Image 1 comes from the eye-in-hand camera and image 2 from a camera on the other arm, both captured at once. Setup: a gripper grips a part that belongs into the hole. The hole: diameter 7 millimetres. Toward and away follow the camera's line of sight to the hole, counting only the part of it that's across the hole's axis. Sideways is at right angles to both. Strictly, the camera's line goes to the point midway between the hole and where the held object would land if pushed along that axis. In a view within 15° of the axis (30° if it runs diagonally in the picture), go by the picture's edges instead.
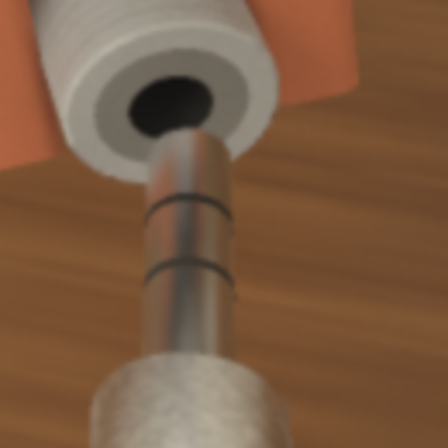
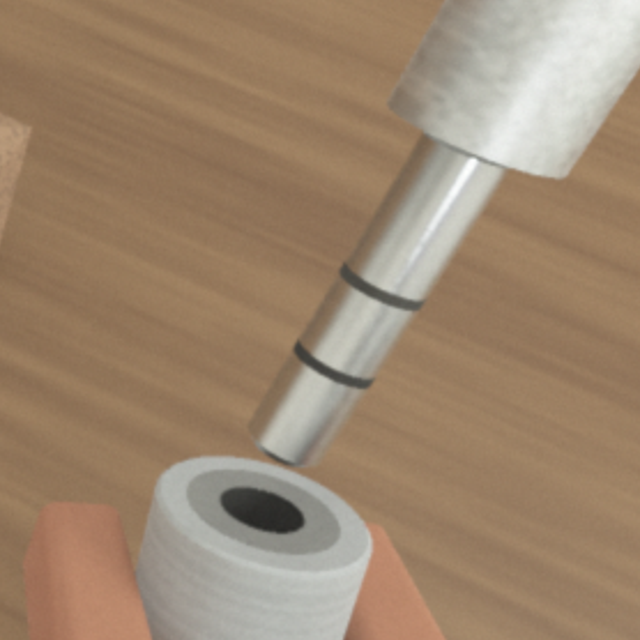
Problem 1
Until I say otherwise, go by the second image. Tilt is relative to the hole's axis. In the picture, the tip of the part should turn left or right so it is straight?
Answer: right
